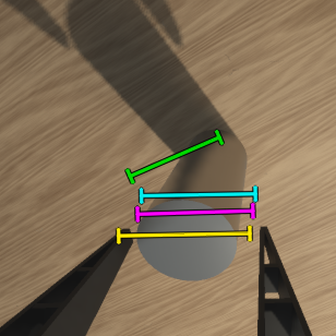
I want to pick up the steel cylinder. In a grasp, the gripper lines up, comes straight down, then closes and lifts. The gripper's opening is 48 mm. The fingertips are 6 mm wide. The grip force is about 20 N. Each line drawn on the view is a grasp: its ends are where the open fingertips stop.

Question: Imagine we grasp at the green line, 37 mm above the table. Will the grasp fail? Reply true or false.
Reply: true
